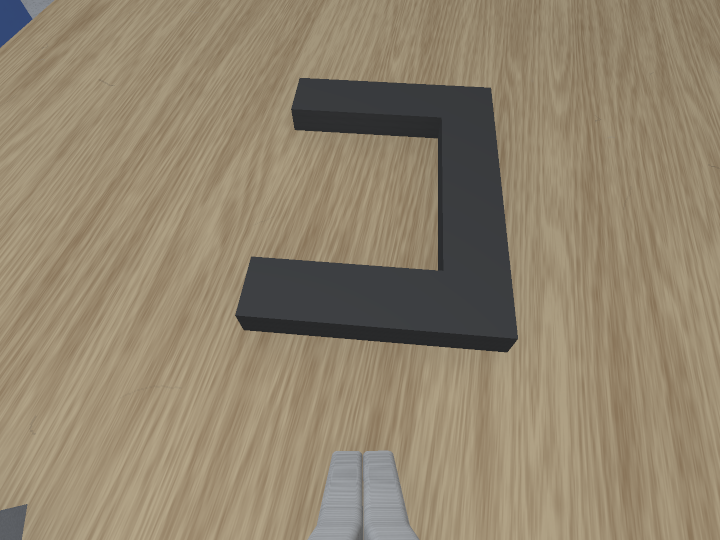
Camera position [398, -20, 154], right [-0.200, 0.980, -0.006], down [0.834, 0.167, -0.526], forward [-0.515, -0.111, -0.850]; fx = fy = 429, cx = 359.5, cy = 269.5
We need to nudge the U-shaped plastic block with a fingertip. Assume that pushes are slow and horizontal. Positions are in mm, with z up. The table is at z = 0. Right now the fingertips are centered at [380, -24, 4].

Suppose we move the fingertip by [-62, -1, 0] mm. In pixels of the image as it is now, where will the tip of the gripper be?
[392, 298]

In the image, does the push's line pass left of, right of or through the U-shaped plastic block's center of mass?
Through it

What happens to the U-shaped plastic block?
It slides along with almost no turn.

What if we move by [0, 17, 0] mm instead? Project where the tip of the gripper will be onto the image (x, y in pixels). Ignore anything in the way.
[417, 481]

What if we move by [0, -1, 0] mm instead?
[360, 467]
